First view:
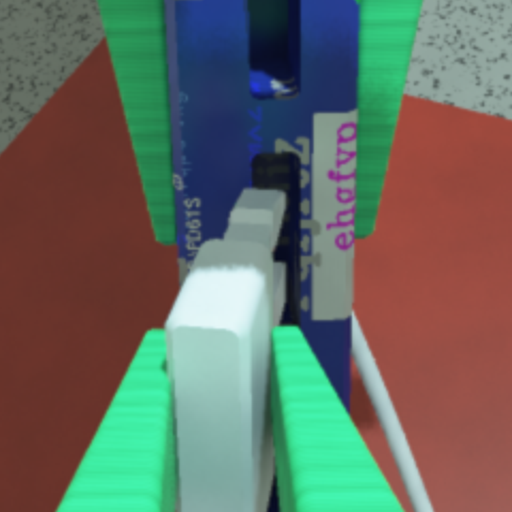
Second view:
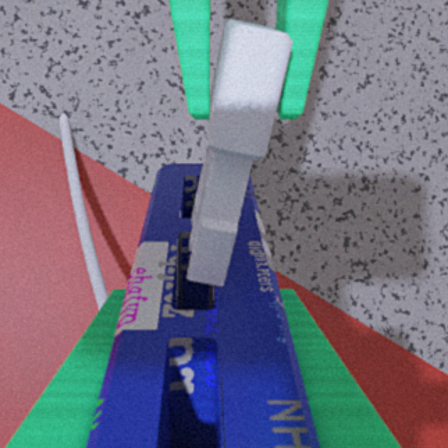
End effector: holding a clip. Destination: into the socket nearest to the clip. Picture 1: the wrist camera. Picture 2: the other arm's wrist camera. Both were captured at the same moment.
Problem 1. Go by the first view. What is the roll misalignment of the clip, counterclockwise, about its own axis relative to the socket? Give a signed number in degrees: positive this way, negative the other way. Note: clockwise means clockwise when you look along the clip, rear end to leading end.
-0.3
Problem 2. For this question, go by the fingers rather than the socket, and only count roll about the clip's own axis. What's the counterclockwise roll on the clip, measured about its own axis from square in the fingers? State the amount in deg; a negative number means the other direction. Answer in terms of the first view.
0.1
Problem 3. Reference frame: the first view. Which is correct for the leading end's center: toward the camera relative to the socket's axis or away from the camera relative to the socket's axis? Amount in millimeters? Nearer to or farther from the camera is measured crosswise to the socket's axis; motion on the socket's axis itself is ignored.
Away, 2.4 mm
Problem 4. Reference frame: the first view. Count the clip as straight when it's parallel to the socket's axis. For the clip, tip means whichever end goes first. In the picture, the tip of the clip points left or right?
right
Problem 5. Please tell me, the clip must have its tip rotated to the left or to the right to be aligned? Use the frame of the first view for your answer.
To the left.
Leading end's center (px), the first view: (264, 279)
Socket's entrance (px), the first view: (276, 257)
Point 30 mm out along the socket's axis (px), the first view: (293, 368)
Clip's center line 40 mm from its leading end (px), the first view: (212, 452)
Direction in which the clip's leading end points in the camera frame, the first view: [0.19, -0.38, 0.90]
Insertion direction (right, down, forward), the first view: [-0.01, -0.37, 0.93]
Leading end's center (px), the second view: (205, 249)
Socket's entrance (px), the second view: (194, 265)
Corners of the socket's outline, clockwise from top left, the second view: (178, 231), (212, 231), (215, 310), (170, 310)
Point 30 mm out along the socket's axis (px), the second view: (193, 104)
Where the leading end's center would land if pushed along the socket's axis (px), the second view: (205, 259)
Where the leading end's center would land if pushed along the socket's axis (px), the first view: (263, 272)
